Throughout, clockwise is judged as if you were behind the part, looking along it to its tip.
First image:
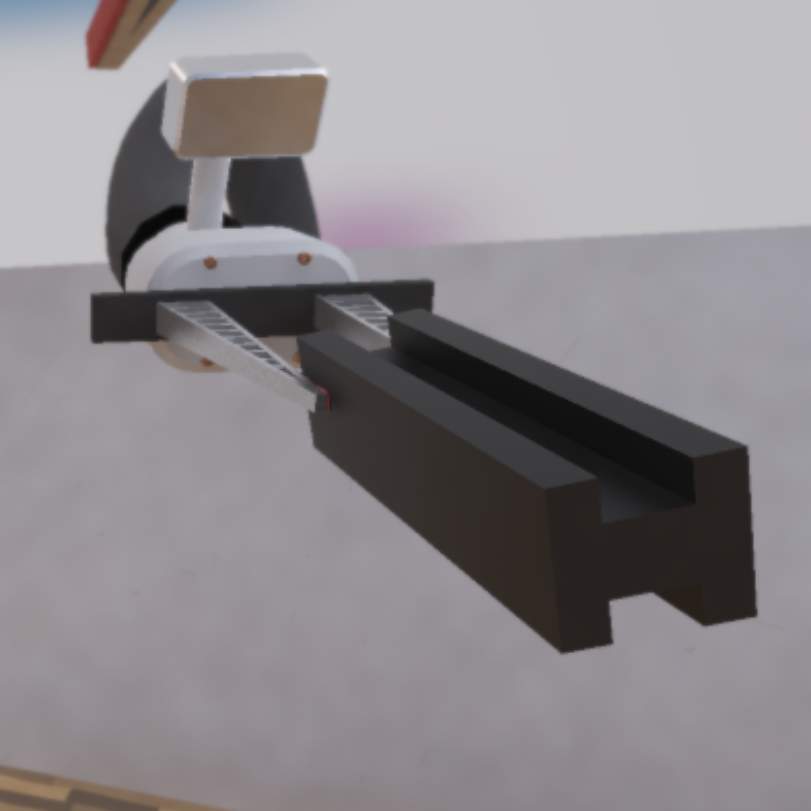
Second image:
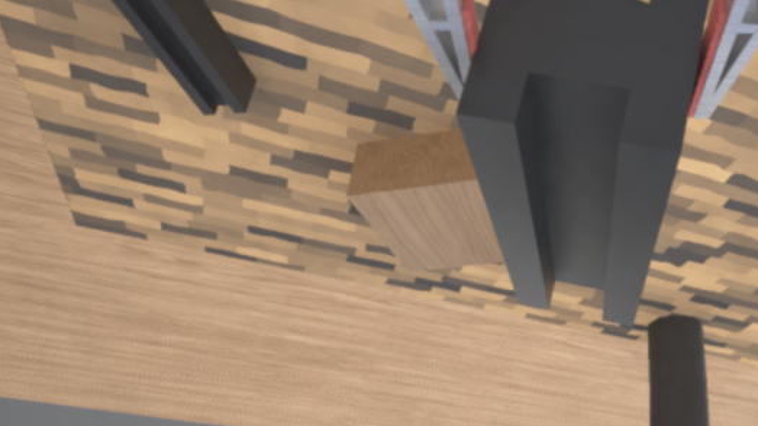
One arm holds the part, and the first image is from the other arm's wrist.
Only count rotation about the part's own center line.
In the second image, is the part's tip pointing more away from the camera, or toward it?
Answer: away
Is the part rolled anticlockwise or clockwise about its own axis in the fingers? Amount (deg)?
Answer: clockwise, 11 degrees
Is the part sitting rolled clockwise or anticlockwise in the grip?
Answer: clockwise
